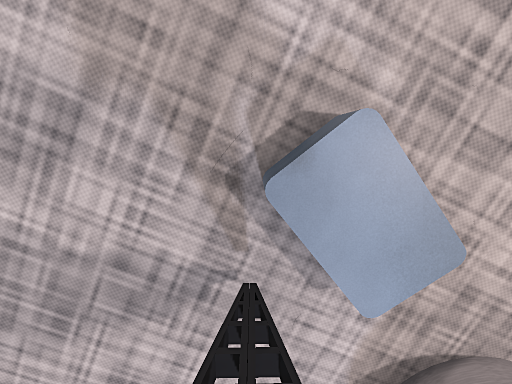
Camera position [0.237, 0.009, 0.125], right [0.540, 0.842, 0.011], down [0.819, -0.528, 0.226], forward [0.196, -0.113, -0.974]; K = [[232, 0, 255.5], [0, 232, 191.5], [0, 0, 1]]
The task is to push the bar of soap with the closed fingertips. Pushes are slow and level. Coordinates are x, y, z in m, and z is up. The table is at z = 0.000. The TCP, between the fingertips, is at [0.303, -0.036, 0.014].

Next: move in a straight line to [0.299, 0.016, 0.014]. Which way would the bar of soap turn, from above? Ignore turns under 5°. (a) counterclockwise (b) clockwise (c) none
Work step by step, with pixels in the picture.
The push goes from [249, 287] to [330, 234].
In the picture, it goes mostly right.
The center of mass is at [356, 215].
The push's line passes through the center of mass.
Pushing right, through the center of mass, slides it with almost no turn.
Answer: c

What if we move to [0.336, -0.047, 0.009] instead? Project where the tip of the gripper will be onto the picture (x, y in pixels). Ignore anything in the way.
[264, 331]

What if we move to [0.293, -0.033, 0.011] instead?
[244, 269]

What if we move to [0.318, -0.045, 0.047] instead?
[250, 374]

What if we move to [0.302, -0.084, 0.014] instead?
[176, 328]
